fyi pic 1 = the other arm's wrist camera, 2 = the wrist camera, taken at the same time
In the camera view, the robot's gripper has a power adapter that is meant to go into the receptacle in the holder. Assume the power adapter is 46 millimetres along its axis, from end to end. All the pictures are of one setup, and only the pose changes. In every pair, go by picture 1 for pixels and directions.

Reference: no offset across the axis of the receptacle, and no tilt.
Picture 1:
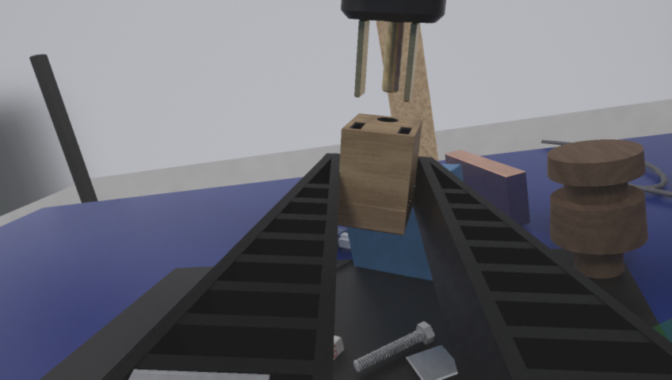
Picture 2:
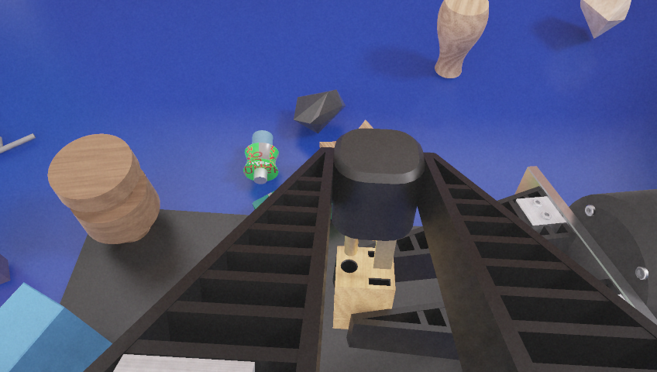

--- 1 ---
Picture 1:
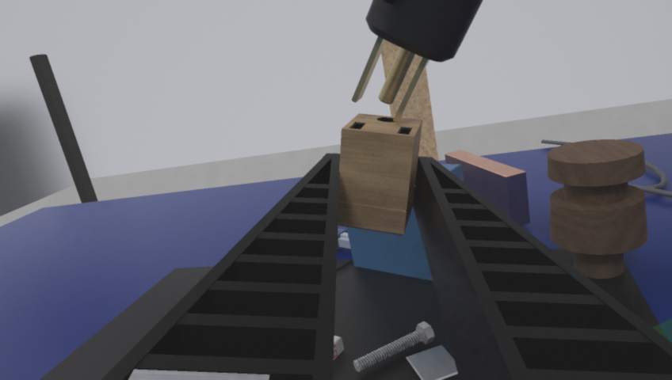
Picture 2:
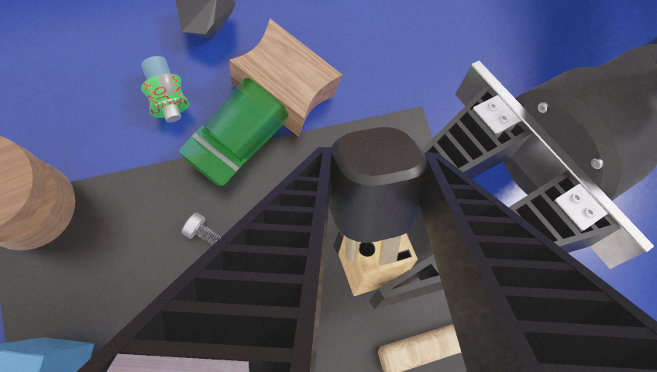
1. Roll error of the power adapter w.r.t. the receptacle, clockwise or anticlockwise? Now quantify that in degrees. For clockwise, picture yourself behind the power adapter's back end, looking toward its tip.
clockwise, 2°
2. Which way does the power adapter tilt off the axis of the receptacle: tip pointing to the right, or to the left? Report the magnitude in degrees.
left, 19°
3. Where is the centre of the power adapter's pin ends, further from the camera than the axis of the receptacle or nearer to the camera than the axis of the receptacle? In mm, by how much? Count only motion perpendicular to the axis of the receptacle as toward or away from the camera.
further, 7.8 mm
